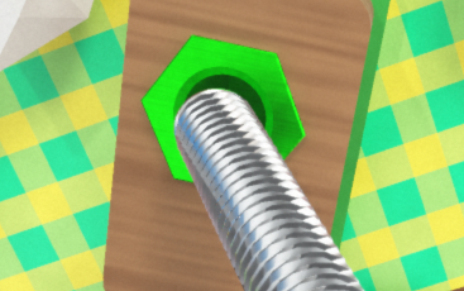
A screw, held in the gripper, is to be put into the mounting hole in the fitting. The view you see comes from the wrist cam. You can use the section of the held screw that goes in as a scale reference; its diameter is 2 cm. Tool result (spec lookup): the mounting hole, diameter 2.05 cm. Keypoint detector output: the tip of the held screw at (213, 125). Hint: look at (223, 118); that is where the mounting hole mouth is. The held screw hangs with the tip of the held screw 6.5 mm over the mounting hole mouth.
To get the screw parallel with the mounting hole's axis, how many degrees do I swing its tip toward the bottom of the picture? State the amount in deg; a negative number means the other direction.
18.5
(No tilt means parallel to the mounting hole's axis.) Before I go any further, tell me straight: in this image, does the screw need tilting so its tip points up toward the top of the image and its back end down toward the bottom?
No
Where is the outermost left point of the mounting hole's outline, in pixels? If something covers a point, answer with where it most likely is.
(181, 118)
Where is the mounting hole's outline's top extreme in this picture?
(220, 75)
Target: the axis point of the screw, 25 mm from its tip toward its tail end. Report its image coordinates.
(242, 178)
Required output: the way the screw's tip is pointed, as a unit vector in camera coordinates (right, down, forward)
[-0.39, -0.62, 0.69]
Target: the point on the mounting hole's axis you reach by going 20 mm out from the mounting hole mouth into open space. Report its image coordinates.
(207, 132)
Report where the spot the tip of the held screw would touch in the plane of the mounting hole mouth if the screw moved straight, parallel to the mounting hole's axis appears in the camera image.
(218, 120)
